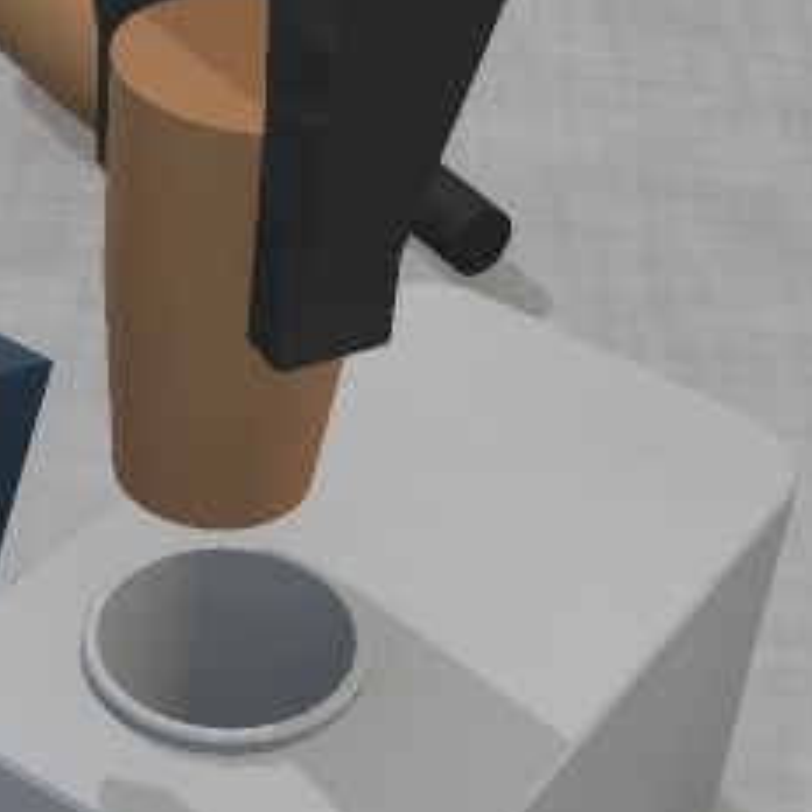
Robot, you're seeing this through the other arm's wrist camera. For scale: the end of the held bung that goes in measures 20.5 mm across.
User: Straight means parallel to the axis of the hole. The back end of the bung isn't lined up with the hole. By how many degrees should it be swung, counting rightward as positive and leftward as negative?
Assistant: -2°

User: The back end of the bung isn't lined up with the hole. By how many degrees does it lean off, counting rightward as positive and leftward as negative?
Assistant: +2°

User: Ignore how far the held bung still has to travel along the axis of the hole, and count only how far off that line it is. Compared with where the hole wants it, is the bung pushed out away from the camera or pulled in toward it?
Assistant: Pushed out

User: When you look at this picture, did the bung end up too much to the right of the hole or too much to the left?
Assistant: left

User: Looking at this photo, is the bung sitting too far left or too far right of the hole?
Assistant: It's sitting too far left.
